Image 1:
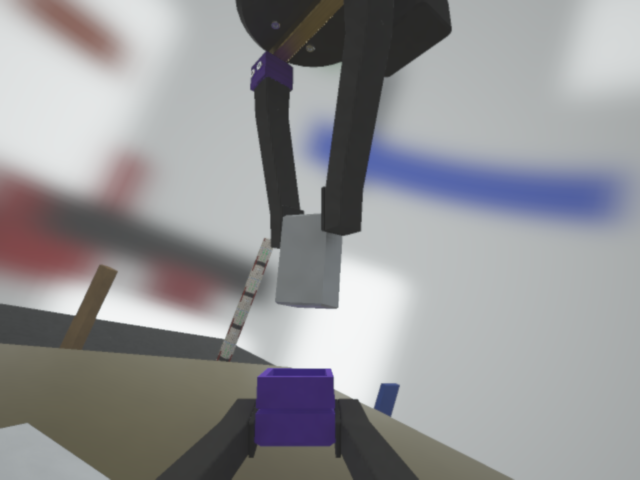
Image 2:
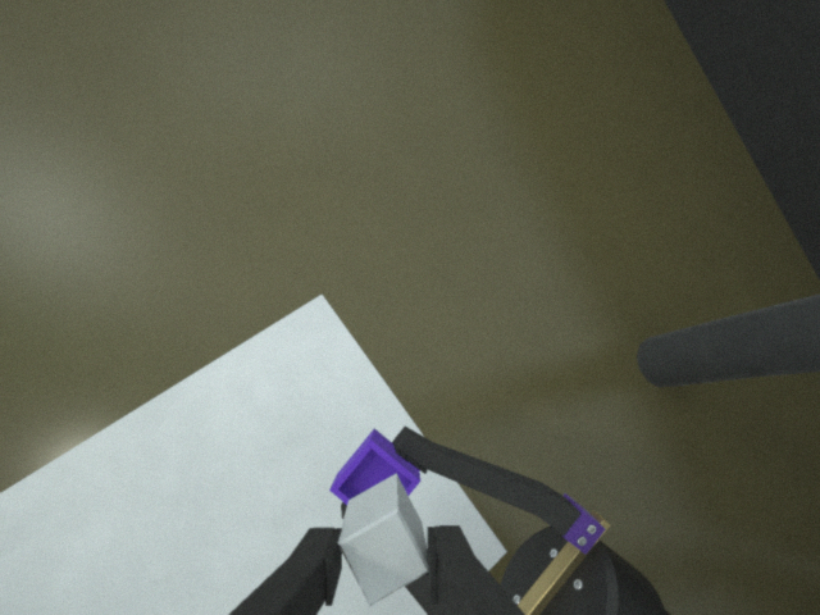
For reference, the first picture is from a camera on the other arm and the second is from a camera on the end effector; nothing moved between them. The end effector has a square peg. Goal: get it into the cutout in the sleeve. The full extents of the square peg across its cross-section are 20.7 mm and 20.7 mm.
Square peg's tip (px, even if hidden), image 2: (385, 510)
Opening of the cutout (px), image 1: (297, 371)
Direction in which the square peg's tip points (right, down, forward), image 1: [-0.07, 0.97, -0.24]
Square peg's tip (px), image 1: (307, 307)
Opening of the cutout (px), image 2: (374, 485)
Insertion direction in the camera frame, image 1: [0.00, 0.97, -0.24]
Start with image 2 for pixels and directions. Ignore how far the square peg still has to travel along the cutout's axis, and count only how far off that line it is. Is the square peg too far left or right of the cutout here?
right
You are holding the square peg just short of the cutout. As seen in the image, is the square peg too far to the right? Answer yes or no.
Yes
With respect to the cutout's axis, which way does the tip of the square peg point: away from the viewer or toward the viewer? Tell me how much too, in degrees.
Away, 4 degrees
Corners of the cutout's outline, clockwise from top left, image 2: (371, 448), (412, 482), (378, 523), (337, 489)
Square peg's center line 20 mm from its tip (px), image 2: (384, 532)
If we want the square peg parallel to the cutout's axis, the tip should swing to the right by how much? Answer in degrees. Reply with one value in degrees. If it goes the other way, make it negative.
2
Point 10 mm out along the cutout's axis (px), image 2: (373, 494)
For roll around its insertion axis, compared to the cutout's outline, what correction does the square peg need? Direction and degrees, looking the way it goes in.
Counterclockwise 22°
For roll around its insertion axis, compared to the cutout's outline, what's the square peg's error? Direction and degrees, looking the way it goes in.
Clockwise 22°
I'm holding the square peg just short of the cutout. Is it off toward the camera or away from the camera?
It's off toward the camera.
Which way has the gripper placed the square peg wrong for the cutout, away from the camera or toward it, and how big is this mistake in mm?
Toward the camera, 1 mm.
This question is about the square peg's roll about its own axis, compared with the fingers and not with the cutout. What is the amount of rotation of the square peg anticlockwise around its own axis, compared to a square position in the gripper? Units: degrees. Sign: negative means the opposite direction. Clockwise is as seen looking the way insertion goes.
28
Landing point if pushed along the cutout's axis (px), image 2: (388, 484)
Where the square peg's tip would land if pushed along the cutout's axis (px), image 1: (307, 373)
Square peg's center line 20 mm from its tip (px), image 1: (311, 260)
